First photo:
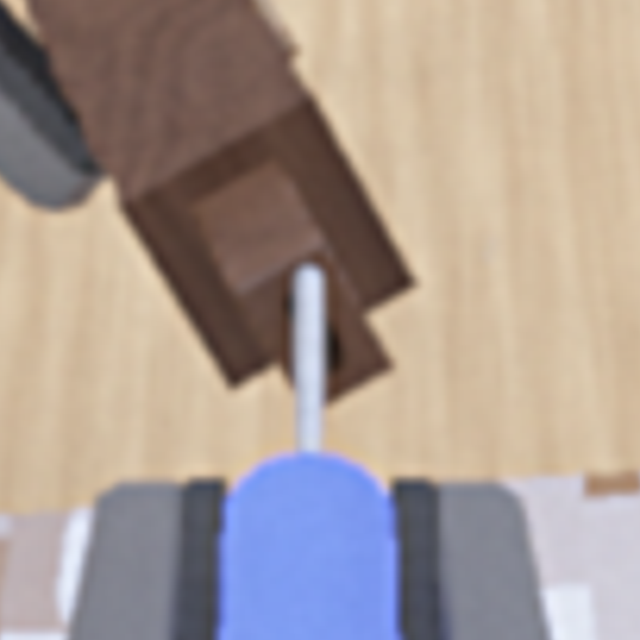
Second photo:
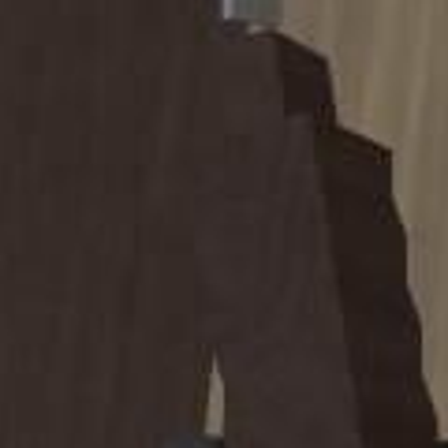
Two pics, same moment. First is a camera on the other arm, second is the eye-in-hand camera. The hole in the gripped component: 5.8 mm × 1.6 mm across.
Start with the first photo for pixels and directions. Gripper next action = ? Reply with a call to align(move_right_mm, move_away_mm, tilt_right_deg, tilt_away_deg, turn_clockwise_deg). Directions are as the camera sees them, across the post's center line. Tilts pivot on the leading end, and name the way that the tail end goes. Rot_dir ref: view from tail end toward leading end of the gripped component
align(-0.4, -2.4, 16, -1, -25)
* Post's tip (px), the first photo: [308, 313]
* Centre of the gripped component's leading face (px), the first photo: [317, 332]
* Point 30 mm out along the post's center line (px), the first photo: [308, 28]
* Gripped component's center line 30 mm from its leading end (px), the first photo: [175, 66]
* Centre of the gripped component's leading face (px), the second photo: [272, 51]
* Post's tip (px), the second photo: [252, 22]
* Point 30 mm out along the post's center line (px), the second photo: [243, 394]
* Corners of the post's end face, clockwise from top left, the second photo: [219, 19], [228, 17], [284, 25], [274, 27]
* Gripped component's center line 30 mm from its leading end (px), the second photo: [329, 406]
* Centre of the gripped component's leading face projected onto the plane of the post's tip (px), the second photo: [273, 27]
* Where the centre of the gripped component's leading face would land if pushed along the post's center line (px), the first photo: [317, 353]
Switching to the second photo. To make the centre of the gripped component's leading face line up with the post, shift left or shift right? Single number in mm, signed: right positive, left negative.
-2
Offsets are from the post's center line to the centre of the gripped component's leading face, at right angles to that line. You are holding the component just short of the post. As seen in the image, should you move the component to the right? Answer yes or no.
No
